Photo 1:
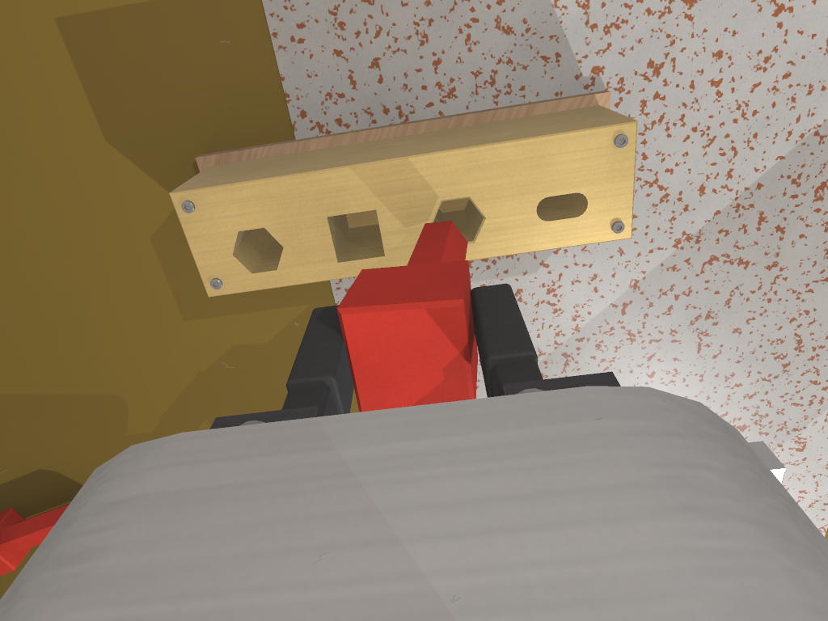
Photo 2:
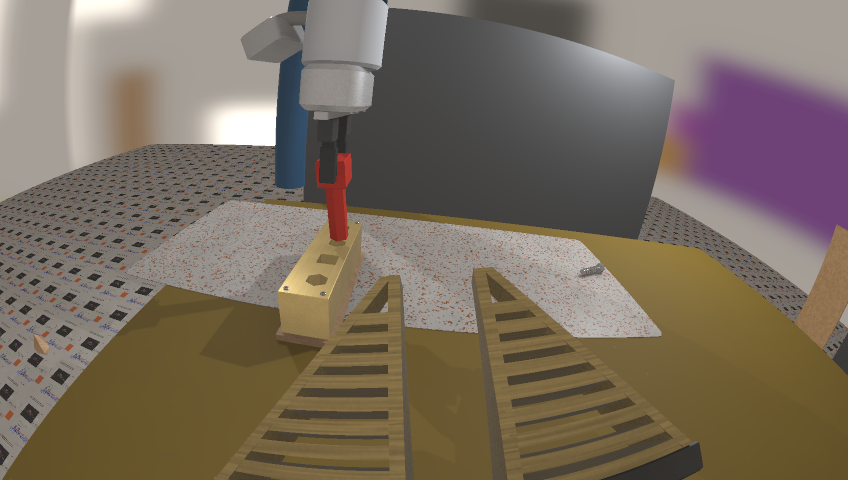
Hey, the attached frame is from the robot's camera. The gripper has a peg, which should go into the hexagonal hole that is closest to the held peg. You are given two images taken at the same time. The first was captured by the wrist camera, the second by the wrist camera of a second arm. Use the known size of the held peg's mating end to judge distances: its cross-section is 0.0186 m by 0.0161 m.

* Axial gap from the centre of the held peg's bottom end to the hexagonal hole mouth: 10 mm
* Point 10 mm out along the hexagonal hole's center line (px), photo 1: [460, 231]
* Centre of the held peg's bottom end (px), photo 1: [441, 244]
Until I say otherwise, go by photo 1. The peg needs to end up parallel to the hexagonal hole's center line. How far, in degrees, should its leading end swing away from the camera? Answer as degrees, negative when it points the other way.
-5
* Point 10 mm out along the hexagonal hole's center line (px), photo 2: [337, 233]
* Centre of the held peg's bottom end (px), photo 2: [339, 236]
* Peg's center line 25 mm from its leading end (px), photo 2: [337, 213]
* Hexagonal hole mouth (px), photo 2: [337, 242]
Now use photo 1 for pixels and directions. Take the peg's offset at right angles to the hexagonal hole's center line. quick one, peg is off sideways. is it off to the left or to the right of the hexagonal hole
to the left
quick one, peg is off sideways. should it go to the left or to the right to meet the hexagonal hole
to the right
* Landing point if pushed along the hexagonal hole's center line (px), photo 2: [339, 245]
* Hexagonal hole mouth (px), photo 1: [457, 222]
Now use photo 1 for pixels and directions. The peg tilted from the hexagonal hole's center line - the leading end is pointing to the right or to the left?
Right
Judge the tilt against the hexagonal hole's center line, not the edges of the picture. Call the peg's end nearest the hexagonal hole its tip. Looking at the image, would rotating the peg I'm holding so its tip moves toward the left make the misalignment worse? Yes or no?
No
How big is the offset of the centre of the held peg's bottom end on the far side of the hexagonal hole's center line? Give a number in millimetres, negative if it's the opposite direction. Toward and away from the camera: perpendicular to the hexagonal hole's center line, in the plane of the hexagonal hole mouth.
3
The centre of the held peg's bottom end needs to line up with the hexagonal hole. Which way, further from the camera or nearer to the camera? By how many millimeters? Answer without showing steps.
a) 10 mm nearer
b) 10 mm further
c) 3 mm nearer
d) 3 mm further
c
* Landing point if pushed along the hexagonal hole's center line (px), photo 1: [439, 234]
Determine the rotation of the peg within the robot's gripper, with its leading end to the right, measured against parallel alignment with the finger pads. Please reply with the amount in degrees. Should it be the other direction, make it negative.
7
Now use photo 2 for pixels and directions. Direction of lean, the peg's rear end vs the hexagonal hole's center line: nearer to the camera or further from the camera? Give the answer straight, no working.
Nearer
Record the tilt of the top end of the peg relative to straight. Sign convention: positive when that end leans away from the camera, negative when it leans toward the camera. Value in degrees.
-6°
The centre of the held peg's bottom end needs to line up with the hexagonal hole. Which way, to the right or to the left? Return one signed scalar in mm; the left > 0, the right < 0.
2
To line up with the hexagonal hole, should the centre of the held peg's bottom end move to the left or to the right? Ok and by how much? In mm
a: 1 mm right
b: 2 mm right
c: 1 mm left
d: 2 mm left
d
